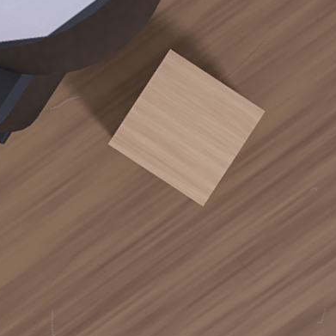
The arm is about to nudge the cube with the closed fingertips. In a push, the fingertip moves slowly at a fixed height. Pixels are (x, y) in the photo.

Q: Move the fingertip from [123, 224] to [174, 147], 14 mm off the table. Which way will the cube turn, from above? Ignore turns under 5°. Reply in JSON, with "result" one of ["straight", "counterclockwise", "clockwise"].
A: {"result": "straight"}
